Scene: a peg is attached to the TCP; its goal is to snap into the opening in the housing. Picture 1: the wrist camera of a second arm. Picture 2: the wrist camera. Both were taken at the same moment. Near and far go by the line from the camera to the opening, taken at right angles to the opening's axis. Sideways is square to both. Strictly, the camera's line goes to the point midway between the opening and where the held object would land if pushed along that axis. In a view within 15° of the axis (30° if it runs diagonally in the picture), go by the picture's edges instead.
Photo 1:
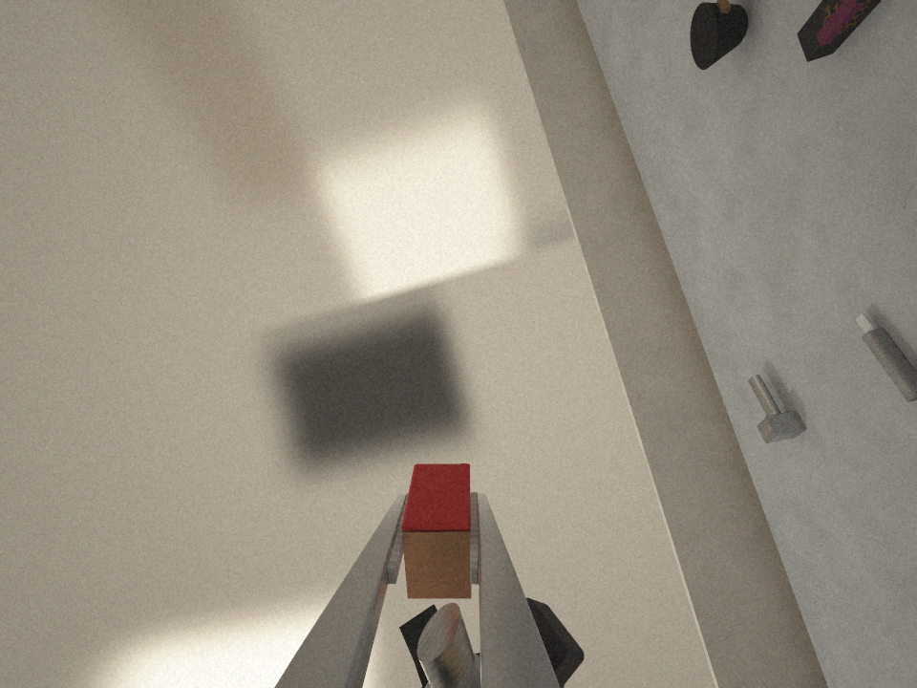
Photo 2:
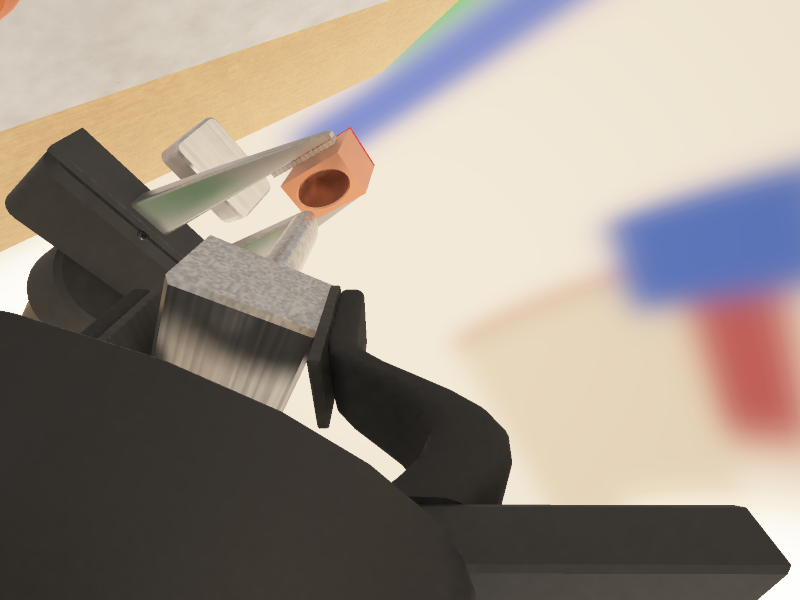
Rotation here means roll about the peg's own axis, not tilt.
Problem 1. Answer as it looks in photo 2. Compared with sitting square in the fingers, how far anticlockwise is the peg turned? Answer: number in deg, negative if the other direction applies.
-26

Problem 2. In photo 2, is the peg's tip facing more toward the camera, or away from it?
Away
